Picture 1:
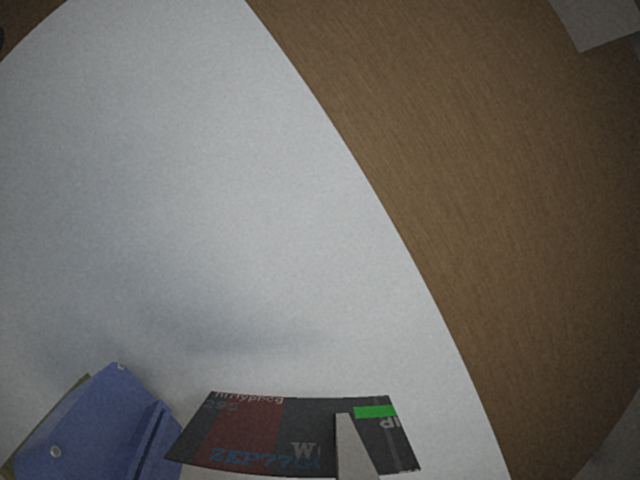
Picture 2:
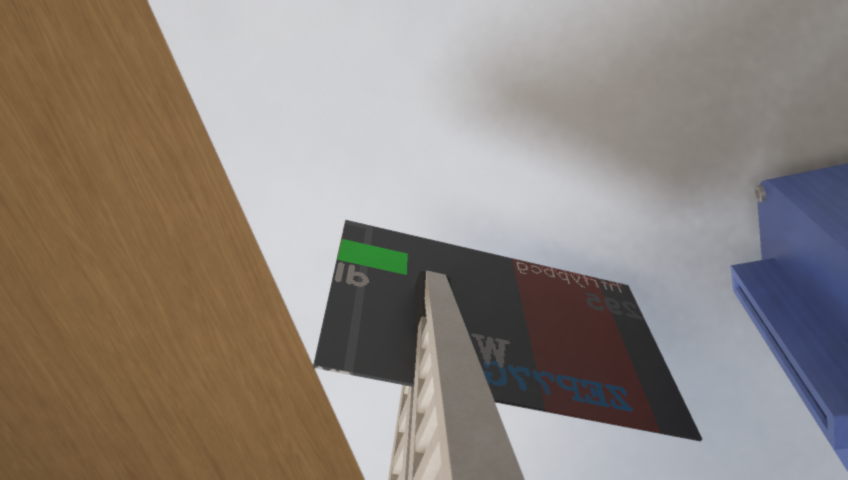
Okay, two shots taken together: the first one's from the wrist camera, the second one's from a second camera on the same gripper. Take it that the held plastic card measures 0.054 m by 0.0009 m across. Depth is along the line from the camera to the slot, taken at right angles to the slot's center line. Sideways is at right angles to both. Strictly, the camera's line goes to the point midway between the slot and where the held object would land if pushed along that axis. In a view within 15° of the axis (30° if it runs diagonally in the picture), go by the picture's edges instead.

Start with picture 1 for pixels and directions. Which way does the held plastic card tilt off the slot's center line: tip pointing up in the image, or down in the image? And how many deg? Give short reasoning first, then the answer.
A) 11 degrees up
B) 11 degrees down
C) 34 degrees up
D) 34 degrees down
Tip at (190, 420)
50 mm back along its center line: (311, 431)
If it were straight, that would be at (287, 363)
The difference has a component of 71.6 px down in the image
At about 2.55 px/mm, that's 71.6 / 2.55 = 28.1 mm
Its rear end leans asin(28.1 / 50) = 34° that way, so its tip points up in the image
Answer: C
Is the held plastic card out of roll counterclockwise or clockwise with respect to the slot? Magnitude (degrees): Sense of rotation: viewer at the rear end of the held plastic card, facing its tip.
Clockwise, 9 degrees
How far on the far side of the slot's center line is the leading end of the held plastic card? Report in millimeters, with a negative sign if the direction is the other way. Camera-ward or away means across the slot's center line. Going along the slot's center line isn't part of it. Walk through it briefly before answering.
Picture 1: tip at (190, 420), slot at (150, 442)
Picture 2: tip at (659, 351), slot at (772, 340)
Let g be the gap along the axis, d the offset away from picture 1's camera, and s the offset downward in picture 1
s ≈ -0.8 mm
In picture 1 it looks 20.2 mm out along the axis: 0.75 g + 0.66 d = 20.2
In picture 2 it looks -1.0 mm across the axis (down is positive): -0.91 d - 0.42 s = -1.0
Solving: g = 25.6 mm, d = 1.5 mm
Answer: 1.5
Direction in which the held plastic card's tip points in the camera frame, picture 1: [-1.00, 0.00, 0.00]
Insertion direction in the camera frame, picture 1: [-0.82, 0.56, -0.11]
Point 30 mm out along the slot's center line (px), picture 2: (643, 357)
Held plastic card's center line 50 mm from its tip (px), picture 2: (476, 312)
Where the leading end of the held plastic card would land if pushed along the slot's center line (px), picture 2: (770, 336)
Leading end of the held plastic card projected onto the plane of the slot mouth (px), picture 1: (151, 439)
